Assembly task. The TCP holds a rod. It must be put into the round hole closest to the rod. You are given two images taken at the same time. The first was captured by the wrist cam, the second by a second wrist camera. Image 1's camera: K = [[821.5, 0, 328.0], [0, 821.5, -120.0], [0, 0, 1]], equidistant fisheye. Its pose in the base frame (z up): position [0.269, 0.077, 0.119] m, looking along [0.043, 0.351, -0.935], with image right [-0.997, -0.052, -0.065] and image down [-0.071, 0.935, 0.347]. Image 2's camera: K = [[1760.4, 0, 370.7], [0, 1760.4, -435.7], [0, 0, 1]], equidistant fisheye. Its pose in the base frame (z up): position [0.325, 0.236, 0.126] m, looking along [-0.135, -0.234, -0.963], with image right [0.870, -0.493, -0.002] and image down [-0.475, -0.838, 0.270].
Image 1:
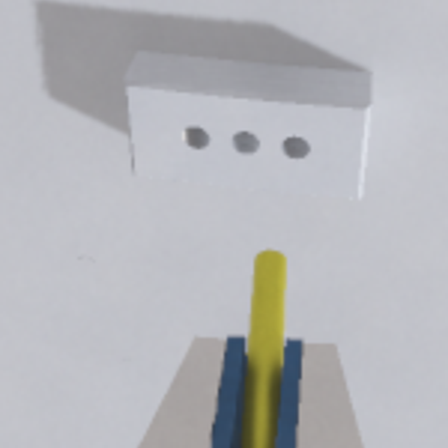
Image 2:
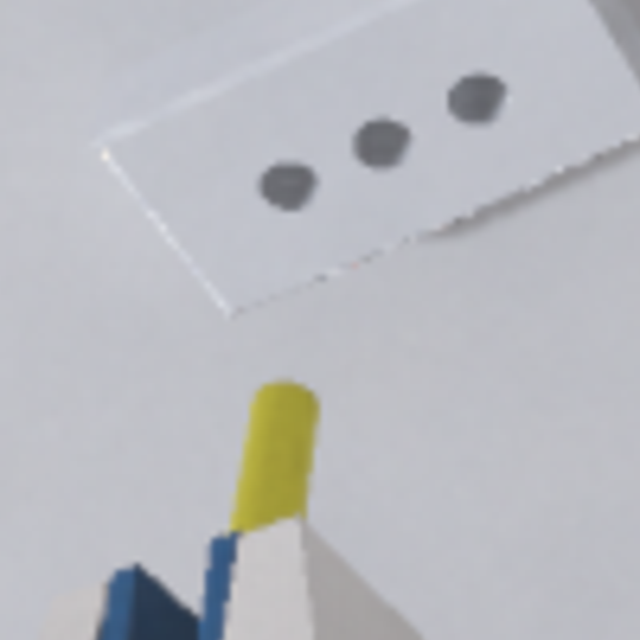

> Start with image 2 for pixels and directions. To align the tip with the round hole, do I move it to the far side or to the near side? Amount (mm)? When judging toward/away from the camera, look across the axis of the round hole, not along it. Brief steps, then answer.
Image 2: tip at [286, 404], round hole at [289, 186]
Image 1: tip at [270, 260], round hole at [295, 147]
Let g be the gap along the axis, d the offset away from image 2's camera, and s the offset to the right in image 2
s ≈ 0.8 mm
In image 2 it looks 15.2 mm out along the axis: 0.59 g + 0.81 d = 15.2
In image 1 it looks 17.0 mm out along the axis: 0.64 g - 0.68 d - 0.37 s = 17.0
Solving: g = 26.5 mm, d = -0.5 mm
Answer: Far side, 0.5 mm
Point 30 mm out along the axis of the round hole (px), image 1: [274, 278]
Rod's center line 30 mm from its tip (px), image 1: [261, 435]
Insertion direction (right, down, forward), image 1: [0.07, -0.35, 0.94]
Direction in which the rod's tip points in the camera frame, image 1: [-0.01, -0.35, 0.94]
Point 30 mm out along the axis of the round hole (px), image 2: [271, 443]
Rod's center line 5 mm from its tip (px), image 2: [277, 457]
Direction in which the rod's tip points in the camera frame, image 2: [0.07, -0.31, 0.95]
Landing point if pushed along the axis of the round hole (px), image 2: [300, 181]
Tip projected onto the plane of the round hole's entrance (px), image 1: [289, 147]
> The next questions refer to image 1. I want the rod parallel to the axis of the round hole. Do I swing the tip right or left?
Right
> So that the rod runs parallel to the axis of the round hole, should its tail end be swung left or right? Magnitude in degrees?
Left, 4°
